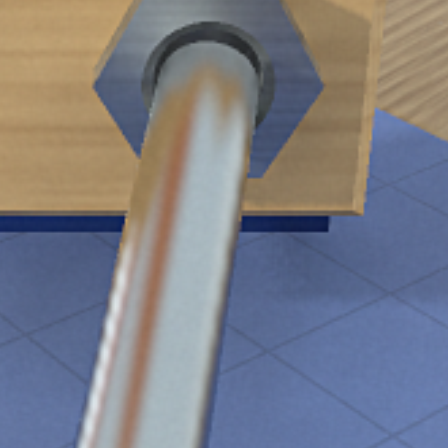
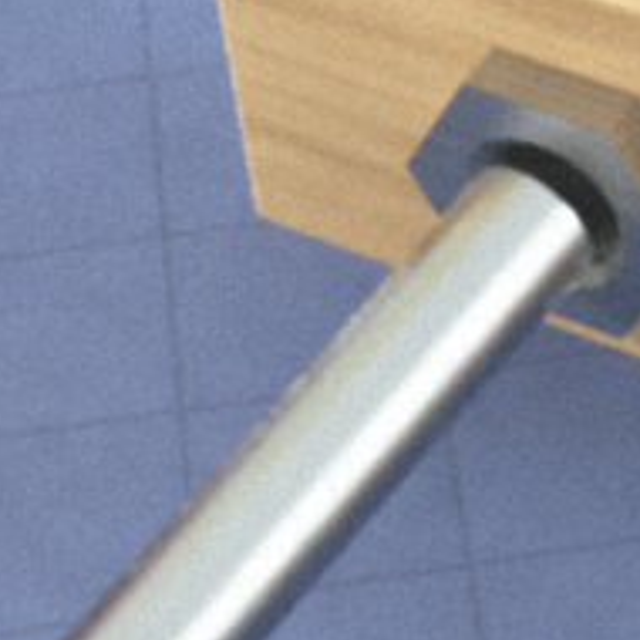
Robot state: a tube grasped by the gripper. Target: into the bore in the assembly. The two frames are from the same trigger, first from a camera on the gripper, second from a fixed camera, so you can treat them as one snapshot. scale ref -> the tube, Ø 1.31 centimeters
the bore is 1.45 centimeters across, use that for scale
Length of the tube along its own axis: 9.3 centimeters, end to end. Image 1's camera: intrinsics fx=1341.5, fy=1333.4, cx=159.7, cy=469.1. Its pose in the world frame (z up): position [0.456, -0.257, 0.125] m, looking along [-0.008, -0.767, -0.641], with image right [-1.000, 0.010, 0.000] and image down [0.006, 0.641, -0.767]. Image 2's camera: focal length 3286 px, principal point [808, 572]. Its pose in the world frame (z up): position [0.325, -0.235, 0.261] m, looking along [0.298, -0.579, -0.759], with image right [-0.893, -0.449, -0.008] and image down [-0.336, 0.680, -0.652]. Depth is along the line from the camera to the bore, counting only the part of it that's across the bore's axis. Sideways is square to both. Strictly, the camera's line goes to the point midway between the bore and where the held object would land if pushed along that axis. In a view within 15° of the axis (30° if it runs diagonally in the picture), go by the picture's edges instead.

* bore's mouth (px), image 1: [208, 87]
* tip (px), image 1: [208, 87]
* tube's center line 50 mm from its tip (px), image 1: [158, 353]
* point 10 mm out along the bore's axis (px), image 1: [210, 120]
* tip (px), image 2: [535, 219]
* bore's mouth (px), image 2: [544, 215]
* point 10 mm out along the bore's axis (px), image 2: [488, 282]
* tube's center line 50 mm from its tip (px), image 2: [189, 612]
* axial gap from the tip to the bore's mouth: 1.5 mm
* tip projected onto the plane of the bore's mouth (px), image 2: [543, 209]
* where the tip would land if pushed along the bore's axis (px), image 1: [208, 82]
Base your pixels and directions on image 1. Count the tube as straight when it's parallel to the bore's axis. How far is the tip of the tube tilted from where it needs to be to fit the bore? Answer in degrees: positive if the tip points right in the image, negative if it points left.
+8°
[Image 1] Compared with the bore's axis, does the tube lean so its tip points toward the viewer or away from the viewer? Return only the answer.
toward
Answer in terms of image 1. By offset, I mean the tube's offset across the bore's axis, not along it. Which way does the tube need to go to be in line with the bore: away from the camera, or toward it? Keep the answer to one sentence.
It needs to go away from the camera.
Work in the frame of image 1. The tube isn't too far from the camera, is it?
No, it isn't.
